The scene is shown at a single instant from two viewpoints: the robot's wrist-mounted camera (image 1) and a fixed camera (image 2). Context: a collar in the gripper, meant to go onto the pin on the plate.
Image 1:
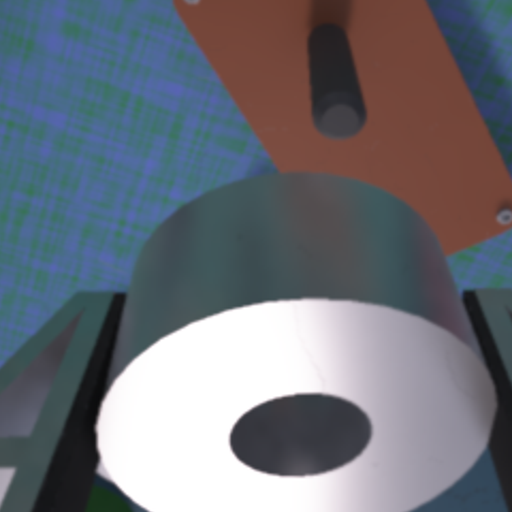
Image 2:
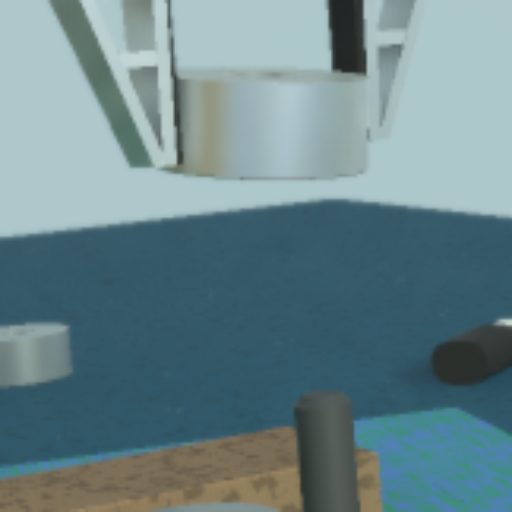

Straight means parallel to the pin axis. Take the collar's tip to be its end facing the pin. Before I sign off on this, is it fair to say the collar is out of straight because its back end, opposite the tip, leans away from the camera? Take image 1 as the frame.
Yes
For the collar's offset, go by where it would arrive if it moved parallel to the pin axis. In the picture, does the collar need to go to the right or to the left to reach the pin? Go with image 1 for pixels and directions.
It needs to go to the right.
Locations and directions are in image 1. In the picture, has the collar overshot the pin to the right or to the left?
It has overshot to the left.
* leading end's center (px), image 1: (290, 294)
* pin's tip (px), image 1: (340, 120)
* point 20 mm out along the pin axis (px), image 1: (352, 194)
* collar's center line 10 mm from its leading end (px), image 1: (297, 386)
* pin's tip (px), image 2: (321, 393)
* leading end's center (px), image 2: (260, 167)
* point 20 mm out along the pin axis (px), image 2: (311, 268)
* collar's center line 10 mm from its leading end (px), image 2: (261, 103)
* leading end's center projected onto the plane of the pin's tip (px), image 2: (280, 402)
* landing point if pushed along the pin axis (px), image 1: (290, 121)
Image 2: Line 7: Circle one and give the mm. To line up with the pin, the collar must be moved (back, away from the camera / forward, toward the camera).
Back, away from the camera, 4.7 mm
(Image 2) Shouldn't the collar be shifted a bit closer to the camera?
No
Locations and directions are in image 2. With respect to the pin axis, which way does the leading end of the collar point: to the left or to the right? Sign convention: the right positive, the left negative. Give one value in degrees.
-6
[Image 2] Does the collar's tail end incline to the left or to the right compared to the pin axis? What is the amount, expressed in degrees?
6° right
